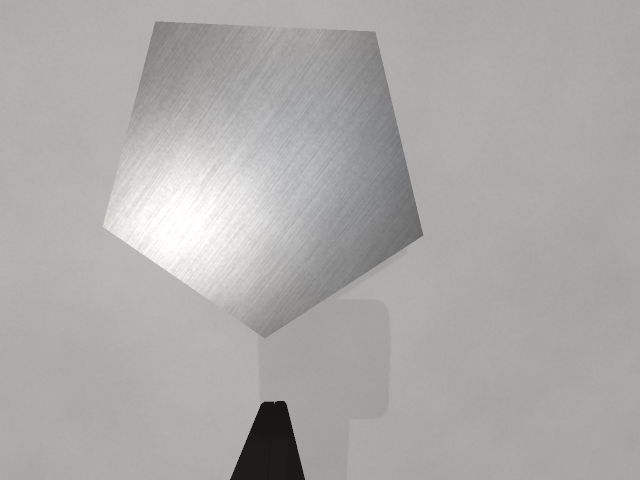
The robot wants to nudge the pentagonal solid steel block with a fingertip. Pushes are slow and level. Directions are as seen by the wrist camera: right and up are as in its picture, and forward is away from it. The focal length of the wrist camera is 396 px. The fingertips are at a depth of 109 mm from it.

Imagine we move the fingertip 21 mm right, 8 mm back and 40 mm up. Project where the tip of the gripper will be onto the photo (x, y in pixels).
(353, 262)

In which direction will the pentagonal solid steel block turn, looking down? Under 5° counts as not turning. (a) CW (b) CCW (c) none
b

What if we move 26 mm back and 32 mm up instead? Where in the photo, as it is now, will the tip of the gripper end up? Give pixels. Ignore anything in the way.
(260, 304)
